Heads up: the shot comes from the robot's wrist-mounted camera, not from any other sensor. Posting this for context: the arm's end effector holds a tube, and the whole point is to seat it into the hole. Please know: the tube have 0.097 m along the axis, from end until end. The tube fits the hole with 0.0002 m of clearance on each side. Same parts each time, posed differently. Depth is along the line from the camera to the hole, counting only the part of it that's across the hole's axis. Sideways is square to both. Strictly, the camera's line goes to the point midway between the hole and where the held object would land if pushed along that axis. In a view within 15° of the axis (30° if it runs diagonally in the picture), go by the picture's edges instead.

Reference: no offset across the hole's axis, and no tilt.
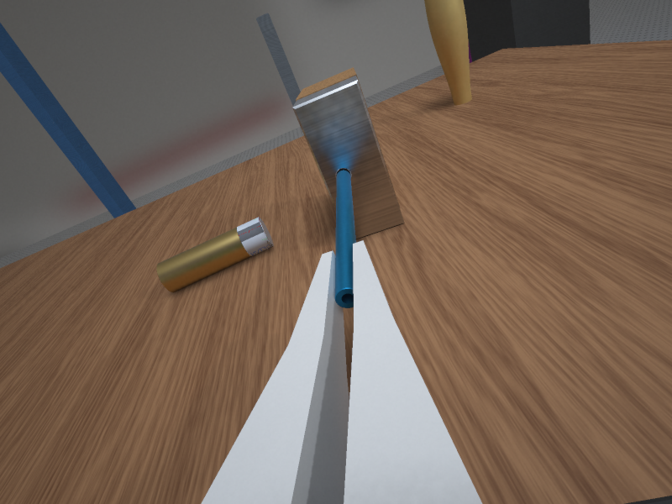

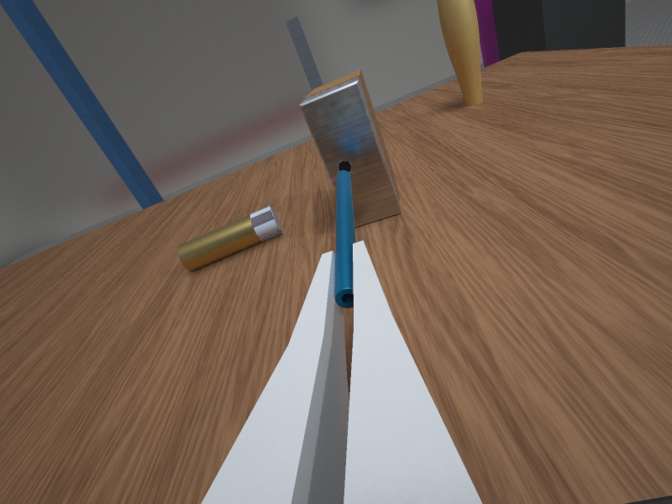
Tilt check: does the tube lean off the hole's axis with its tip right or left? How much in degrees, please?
Left, 4°
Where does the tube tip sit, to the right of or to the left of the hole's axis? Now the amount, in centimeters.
0.0 cm
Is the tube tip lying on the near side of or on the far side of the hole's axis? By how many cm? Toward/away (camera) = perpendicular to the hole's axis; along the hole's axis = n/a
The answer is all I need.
Near side, 0.2 cm
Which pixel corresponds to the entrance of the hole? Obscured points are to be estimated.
(344, 167)
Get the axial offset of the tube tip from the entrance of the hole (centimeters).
2.2 cm

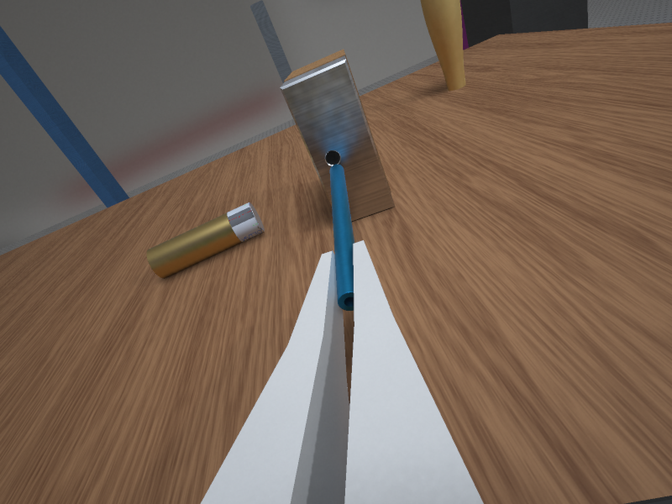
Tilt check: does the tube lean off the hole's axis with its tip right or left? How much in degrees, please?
Left, 2°
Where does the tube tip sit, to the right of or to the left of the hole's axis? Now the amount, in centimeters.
Right, 0.2 cm
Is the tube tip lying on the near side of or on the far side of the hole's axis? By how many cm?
Far side, 0.5 cm
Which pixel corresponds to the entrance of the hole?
(332, 158)
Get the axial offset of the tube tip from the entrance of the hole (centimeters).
0.5 cm

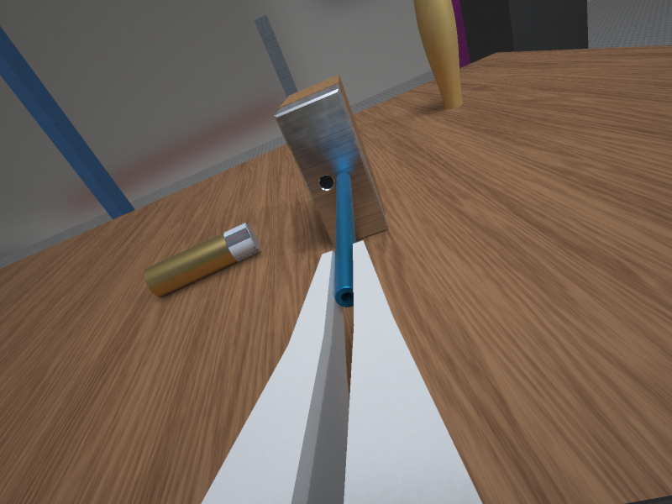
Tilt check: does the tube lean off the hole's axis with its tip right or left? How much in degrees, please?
0°
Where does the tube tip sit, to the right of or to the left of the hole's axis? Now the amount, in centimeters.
Right, 0.8 cm
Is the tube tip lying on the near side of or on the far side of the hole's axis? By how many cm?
Near side, 0.3 cm
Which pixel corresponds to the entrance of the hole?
(326, 182)
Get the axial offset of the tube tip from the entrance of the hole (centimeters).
0.2 cm

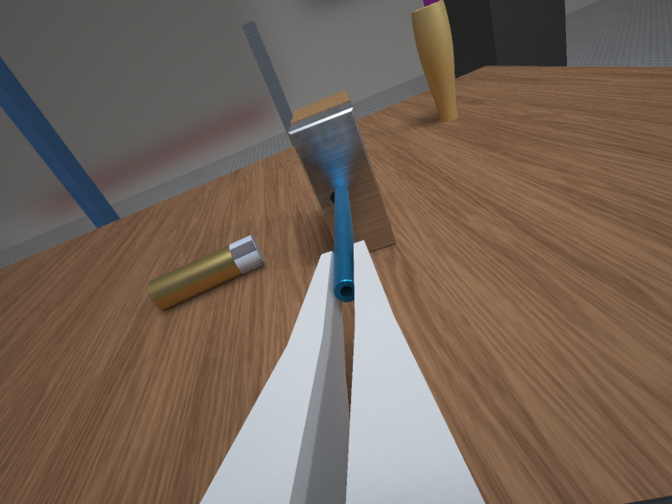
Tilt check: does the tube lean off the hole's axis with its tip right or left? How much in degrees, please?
Right, 1°
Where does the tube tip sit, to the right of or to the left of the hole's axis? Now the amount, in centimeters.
Right, 0.2 cm
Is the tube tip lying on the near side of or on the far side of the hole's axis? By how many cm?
Near side, 0.3 cm
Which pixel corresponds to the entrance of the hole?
(337, 198)
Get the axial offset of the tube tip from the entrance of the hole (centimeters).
0.0 cm

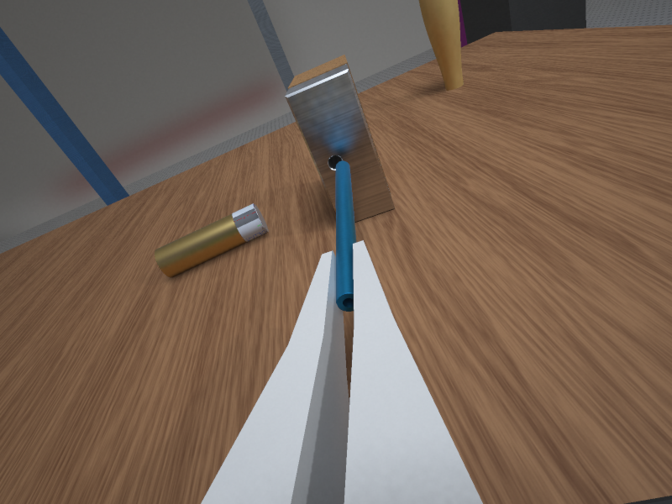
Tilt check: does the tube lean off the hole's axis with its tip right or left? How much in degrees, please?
Right, 1°
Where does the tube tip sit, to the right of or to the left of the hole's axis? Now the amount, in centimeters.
Right, 0.4 cm
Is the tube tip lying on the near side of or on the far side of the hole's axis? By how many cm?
Near side, 0.1 cm
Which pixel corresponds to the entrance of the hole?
(335, 162)
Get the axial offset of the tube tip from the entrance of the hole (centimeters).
1.1 cm

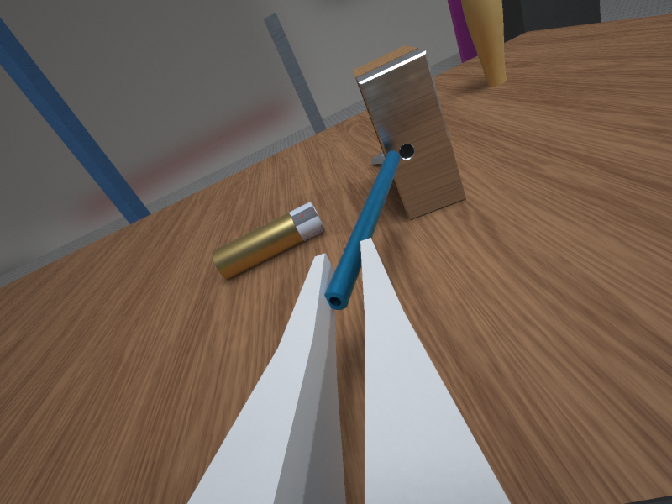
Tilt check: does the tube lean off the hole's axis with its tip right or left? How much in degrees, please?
Right, 18°
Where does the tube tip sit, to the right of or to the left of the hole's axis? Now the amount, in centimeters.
Left, 0.7 cm
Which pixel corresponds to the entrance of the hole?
(406, 151)
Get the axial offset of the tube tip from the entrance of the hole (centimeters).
1.0 cm

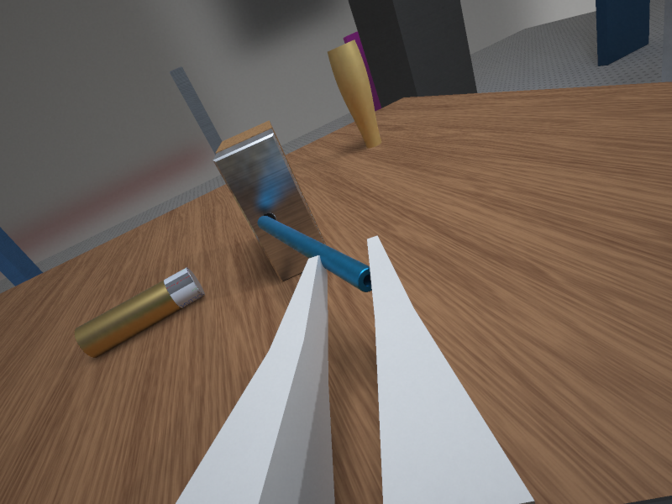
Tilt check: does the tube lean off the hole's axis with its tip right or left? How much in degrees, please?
Left, 16°
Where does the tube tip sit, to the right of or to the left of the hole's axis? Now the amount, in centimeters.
Left, 0.2 cm
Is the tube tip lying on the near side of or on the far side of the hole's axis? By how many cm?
Near side, 0.2 cm
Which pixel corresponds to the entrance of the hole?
(268, 220)
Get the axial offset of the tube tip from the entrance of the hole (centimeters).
1.0 cm
